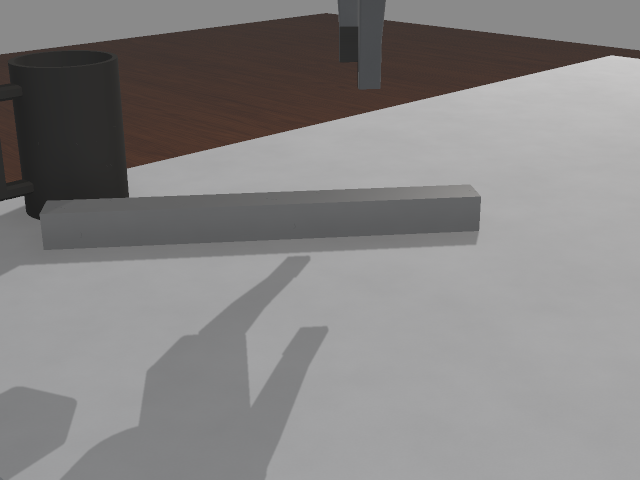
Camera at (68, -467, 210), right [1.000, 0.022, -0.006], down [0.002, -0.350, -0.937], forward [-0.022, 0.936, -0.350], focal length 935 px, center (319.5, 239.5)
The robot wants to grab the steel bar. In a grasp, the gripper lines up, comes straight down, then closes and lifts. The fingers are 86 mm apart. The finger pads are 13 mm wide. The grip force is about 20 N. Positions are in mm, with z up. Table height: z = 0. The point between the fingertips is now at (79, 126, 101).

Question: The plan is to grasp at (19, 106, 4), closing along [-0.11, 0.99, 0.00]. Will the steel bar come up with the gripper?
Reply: Yes
